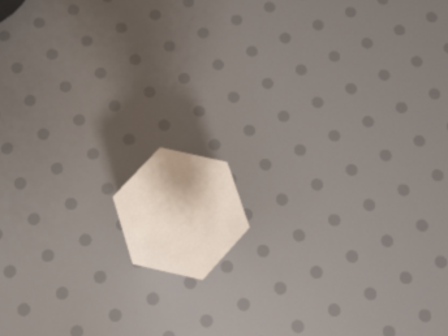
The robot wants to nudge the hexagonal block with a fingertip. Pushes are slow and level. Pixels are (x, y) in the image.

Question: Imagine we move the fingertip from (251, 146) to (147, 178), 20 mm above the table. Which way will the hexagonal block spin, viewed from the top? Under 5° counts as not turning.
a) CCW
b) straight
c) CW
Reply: a
